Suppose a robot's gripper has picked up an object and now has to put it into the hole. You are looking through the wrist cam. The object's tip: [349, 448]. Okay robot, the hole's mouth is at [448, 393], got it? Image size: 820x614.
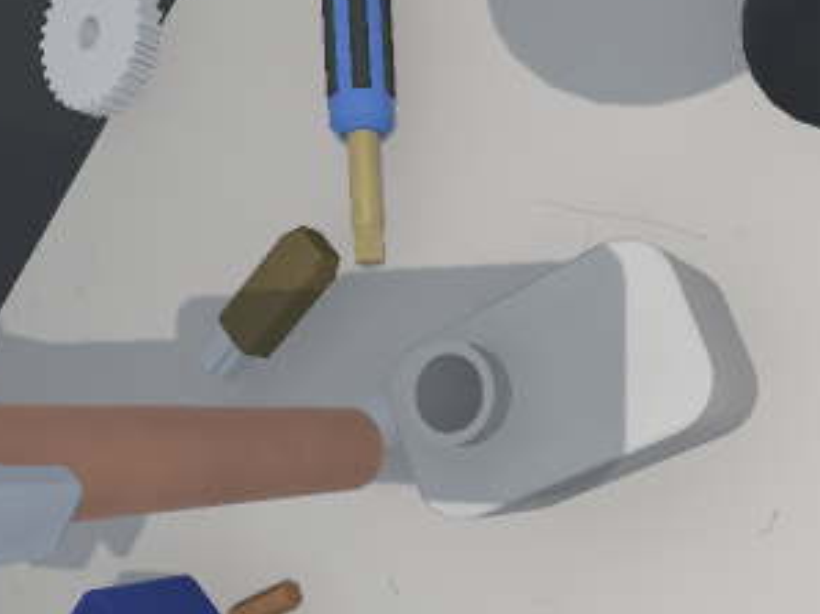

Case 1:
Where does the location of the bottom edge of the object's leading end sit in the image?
[348, 490]
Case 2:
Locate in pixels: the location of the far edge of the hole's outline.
[414, 392]
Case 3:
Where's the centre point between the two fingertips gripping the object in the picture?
[19, 461]
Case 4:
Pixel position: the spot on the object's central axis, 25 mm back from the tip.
[264, 453]
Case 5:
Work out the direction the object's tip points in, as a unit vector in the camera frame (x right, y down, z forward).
[0.49, -0.03, 0.87]
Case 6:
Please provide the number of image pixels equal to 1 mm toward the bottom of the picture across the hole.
4.4
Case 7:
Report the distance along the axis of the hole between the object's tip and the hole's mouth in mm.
25.3 mm
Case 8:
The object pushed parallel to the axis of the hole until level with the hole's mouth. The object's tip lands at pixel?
[416, 447]
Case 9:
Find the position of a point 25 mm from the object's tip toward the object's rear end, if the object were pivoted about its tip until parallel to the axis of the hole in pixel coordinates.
[265, 449]
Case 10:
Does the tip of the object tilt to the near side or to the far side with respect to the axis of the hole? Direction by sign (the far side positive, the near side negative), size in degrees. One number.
-0.7
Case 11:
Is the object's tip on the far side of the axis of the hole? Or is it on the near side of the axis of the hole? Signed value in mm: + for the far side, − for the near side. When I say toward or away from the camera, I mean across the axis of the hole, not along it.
8.1
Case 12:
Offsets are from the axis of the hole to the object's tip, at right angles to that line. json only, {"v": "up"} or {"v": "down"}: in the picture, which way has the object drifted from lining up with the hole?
{"v": "down"}
